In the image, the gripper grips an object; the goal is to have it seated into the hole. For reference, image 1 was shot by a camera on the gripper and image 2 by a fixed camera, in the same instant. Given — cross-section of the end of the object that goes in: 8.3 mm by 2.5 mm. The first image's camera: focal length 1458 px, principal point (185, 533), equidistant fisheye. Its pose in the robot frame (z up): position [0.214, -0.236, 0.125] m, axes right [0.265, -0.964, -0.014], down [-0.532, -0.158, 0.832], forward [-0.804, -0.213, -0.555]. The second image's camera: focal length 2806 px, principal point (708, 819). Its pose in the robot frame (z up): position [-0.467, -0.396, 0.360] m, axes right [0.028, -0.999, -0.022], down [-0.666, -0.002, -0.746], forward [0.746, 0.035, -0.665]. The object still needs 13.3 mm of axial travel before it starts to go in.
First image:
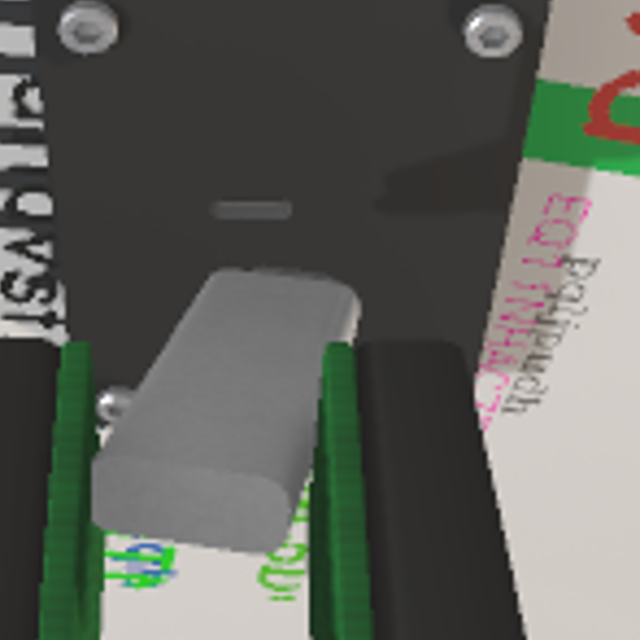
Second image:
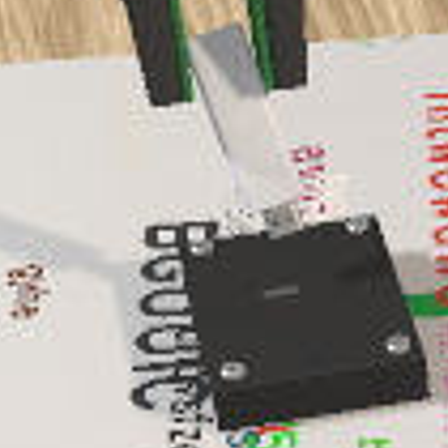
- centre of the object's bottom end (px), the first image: (292, 281)
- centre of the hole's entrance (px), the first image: (251, 209)
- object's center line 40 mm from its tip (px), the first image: (211, 452)
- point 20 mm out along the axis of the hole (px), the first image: (254, 352)
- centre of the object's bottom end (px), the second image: (288, 233)
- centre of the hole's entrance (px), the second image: (280, 291)
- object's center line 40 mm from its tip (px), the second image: (224, 68)
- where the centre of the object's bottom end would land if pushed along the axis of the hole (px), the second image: (295, 283)
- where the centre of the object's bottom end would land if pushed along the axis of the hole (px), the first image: (288, 189)
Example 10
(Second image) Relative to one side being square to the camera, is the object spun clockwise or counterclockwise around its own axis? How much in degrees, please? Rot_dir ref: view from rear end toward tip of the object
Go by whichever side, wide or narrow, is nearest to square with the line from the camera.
Unclear from this view: probably between 40 degrees clockwise and 15 degrees counterclockwise. I'd look again from closer, or from another side.
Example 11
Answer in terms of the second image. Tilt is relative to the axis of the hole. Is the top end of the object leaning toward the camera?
No
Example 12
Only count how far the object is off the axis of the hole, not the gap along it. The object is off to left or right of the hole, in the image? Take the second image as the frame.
Right
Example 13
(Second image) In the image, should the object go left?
Yes
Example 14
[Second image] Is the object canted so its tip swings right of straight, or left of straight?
Right
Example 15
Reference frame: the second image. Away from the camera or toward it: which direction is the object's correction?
Toward the camera.
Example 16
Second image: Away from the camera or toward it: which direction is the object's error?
Away from the camera.
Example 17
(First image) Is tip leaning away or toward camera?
away
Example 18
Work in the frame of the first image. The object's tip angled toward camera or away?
away
